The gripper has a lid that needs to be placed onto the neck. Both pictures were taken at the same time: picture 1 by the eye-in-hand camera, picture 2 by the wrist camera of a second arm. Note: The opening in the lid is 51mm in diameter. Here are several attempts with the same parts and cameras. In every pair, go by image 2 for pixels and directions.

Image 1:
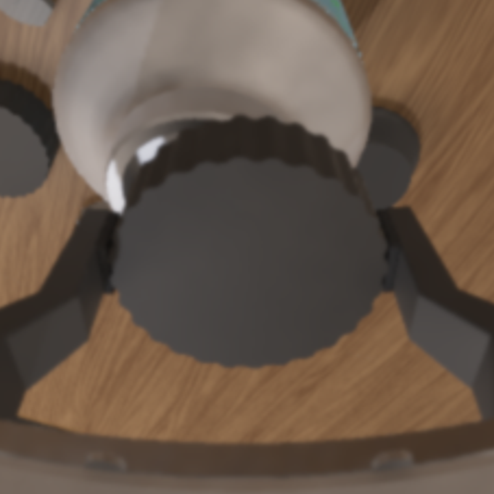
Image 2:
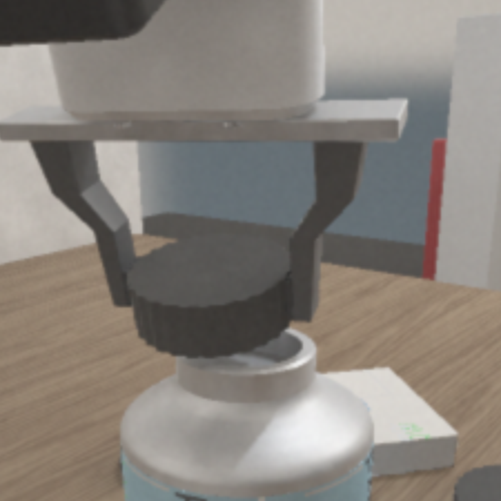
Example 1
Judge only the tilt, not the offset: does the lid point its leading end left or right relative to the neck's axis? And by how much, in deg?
4 degrees right
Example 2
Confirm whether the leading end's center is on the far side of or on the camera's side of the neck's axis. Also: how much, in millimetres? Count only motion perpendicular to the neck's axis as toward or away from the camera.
3.2 mm to the far side
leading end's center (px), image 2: (215, 315)
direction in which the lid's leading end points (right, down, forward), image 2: [0.09, 0.85, 0.53]
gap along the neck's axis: 10.3 mm

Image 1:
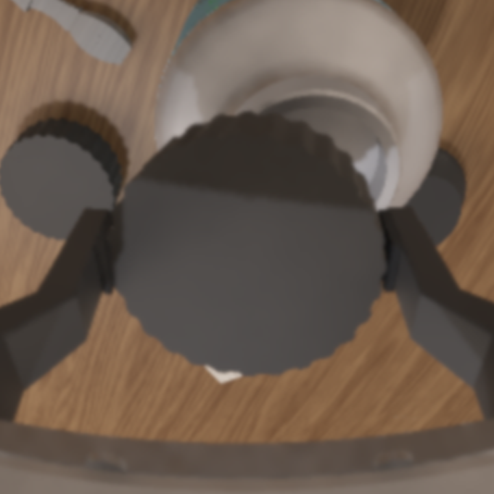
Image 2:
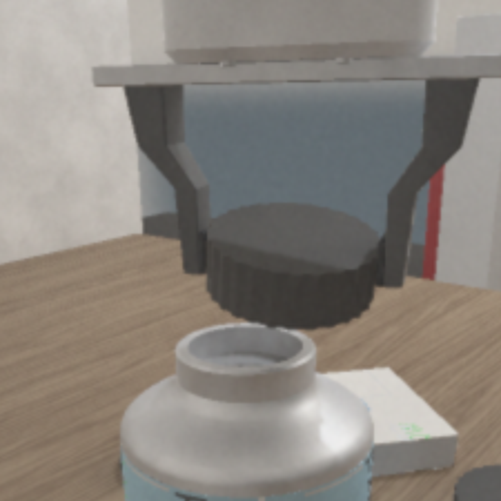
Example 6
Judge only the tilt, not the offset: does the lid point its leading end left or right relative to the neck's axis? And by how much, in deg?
4 degrees left
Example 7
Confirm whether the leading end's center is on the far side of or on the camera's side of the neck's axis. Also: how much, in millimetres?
3.9 mm to the camera's side
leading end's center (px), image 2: (289, 286)
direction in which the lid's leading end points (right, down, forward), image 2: [-0.04, 0.84, 0.54]
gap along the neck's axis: 22.3 mm

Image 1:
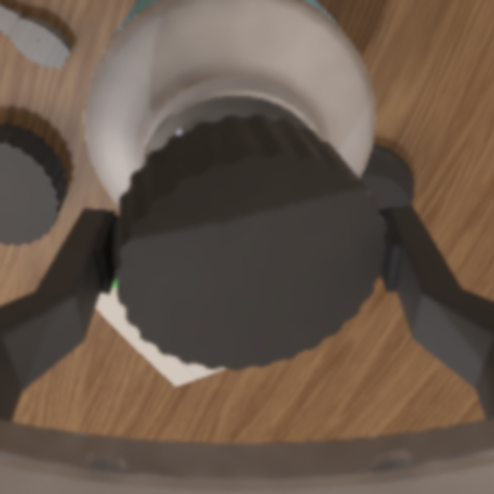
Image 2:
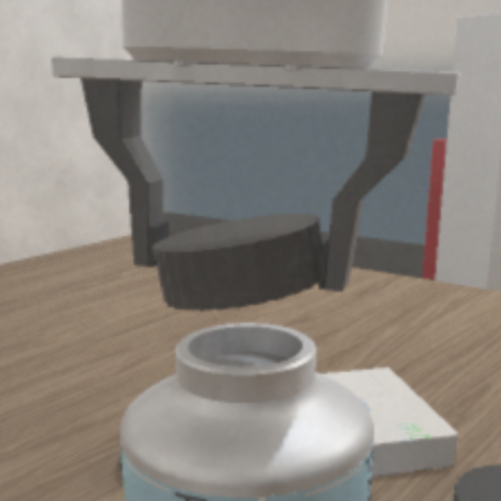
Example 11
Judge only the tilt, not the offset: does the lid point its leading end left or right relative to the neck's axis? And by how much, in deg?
9 degrees right
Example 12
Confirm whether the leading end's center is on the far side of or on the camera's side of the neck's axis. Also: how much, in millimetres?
0.1 mm to the far side
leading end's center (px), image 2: (244, 285)
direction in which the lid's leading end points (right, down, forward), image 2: [0.17, 0.94, 0.30]
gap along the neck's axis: 21.6 mm

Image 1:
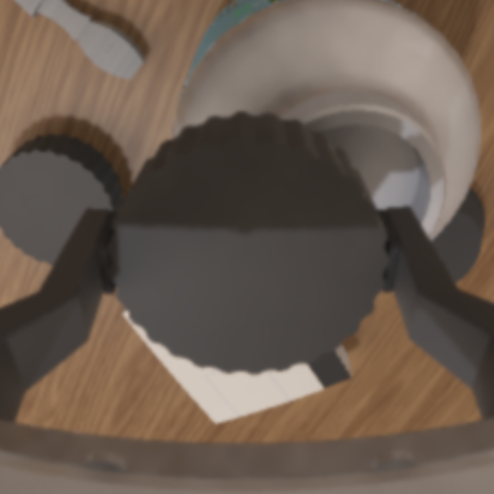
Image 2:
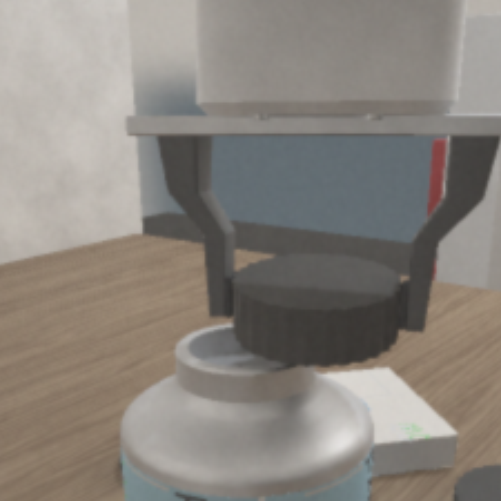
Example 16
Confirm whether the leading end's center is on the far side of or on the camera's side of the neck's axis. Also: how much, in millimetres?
2.7 mm to the camera's side
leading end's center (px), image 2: (314, 330)
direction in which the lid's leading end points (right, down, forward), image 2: [0.02, 0.91, 0.42]
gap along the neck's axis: 6.4 mm
